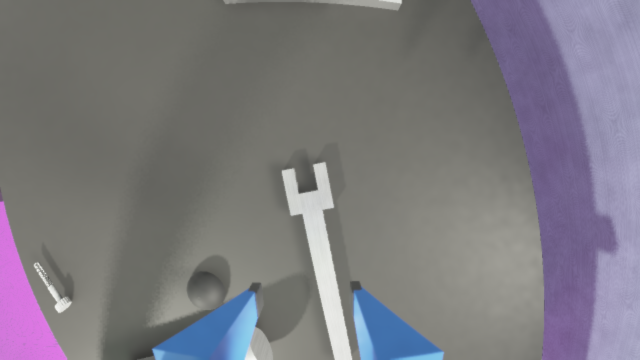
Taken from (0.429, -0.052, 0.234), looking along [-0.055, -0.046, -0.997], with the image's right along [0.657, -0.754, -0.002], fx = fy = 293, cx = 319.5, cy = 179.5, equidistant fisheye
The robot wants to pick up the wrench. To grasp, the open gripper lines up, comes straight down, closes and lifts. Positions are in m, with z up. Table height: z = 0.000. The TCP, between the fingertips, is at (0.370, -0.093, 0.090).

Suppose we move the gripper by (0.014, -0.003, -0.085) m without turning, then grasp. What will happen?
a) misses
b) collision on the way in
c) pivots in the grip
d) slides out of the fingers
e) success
e
